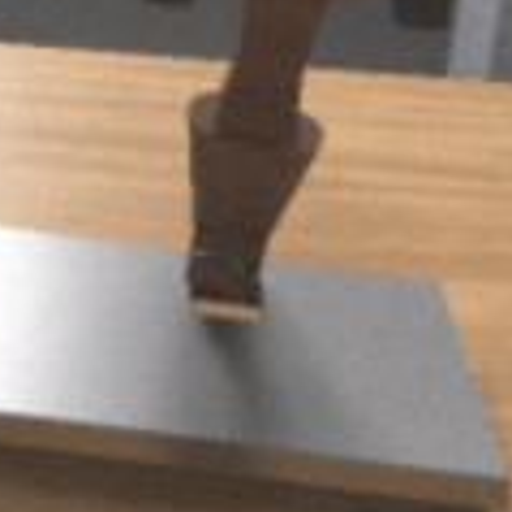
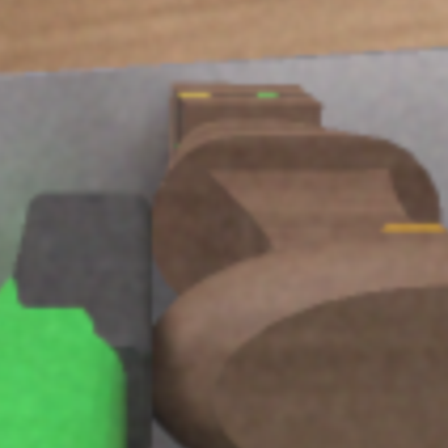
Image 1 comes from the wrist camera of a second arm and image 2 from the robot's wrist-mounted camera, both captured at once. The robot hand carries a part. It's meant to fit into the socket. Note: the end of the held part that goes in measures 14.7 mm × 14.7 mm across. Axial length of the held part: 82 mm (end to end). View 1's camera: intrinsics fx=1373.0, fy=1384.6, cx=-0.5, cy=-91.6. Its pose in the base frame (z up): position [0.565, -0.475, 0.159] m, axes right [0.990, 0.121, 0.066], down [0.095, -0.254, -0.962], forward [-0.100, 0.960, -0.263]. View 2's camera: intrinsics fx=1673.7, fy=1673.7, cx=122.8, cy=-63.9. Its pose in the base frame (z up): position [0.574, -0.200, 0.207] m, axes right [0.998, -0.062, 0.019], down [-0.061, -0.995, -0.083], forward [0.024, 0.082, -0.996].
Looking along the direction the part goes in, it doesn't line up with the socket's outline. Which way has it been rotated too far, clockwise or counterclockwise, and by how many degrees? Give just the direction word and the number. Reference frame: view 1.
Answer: clockwise 4

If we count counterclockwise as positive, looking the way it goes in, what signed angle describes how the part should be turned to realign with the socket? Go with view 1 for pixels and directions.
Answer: 4°

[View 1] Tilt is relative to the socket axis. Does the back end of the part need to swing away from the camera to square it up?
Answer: Yes

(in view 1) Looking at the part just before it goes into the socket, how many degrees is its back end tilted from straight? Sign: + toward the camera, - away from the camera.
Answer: +9°

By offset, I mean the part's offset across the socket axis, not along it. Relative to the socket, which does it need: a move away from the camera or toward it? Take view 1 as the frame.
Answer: toward

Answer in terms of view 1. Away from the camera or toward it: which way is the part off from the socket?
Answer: away

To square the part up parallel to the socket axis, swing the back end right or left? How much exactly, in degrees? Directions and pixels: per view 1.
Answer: left, 5 degrees

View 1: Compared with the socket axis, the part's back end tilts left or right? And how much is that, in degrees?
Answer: right, 5 degrees

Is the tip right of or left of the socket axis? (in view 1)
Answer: left

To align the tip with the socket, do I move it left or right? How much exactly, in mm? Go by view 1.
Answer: right, 2 mm

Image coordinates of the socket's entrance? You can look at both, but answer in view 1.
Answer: (227, 296)

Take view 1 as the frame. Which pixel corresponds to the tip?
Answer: (221, 269)

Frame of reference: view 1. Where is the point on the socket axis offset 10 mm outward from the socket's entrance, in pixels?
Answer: (233, 253)

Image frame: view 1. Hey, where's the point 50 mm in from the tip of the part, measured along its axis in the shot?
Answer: (268, 67)

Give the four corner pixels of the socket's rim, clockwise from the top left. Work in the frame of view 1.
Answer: (190, 273), (262, 282), (266, 321), (191, 311)

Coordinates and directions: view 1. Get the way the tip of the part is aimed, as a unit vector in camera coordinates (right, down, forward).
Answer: [-0.12, 0.90, 0.42]

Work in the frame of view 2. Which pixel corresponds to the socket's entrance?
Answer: (245, 209)

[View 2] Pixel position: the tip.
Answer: (231, 145)

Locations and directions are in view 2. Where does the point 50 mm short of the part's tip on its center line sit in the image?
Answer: (327, 262)

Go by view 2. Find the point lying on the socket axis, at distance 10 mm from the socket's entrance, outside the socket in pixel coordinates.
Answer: (254, 216)

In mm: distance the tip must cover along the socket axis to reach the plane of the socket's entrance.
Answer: 2 mm

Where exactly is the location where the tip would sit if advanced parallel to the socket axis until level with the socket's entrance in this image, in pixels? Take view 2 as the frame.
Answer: (230, 144)

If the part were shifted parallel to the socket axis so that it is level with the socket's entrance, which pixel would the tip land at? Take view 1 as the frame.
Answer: (220, 277)
